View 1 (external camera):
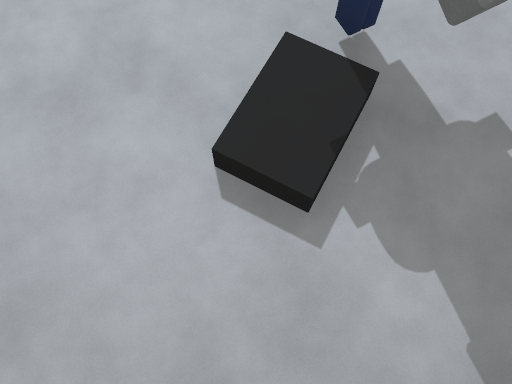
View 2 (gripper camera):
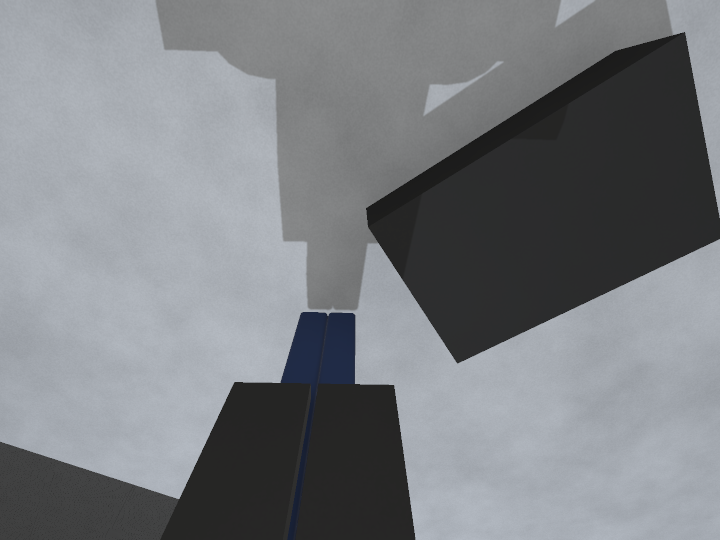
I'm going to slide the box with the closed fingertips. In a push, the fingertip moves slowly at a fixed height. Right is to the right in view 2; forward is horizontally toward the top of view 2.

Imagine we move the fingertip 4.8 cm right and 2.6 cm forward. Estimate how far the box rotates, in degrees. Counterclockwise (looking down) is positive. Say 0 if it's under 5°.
0

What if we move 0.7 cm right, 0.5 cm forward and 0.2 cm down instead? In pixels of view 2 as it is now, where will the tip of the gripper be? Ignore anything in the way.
[344, 316]
